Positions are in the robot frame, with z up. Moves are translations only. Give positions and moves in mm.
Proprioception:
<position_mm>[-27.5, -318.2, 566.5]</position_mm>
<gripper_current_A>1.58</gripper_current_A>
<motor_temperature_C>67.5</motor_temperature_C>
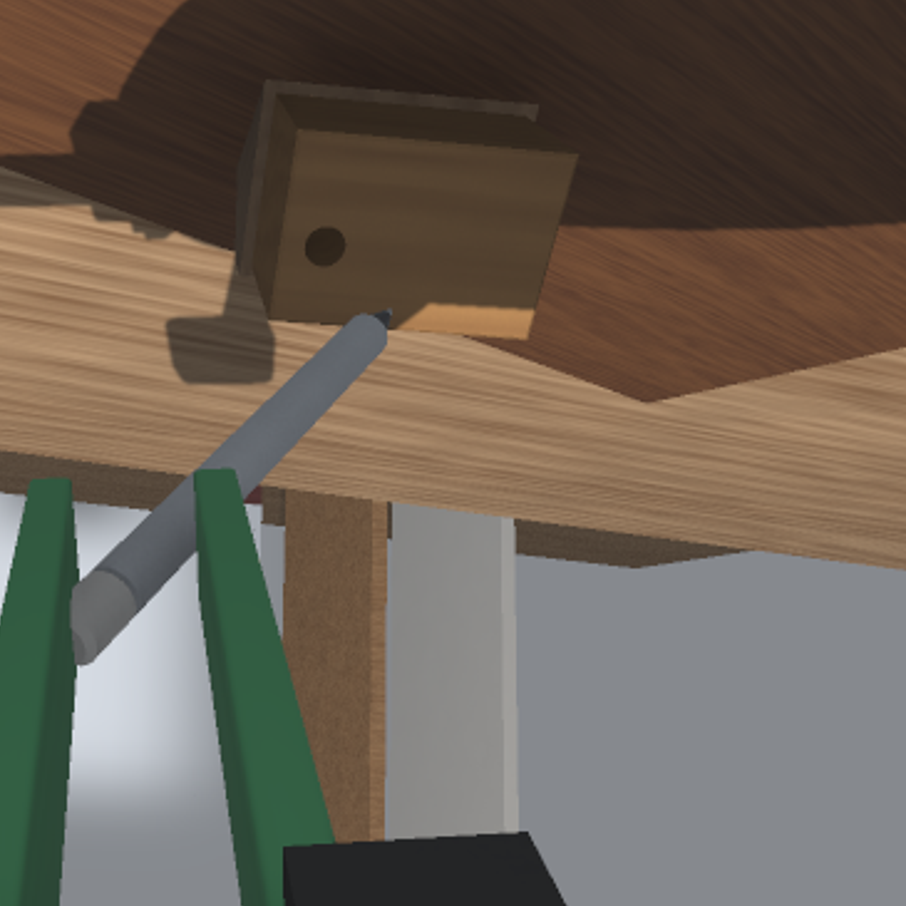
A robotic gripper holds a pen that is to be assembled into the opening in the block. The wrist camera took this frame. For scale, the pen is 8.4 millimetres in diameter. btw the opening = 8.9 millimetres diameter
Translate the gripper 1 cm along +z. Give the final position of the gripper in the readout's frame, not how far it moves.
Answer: [-27.5, -318.2, 576.5]
